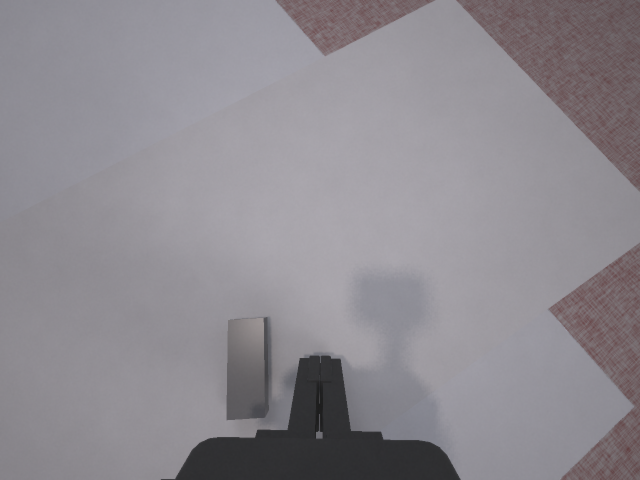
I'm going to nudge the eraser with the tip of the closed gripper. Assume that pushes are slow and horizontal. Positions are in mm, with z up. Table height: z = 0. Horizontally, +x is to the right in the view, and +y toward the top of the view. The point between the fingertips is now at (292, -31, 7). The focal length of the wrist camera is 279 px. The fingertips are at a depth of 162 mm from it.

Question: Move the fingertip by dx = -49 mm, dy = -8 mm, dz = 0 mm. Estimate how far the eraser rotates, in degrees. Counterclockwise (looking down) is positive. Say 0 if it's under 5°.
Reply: -34
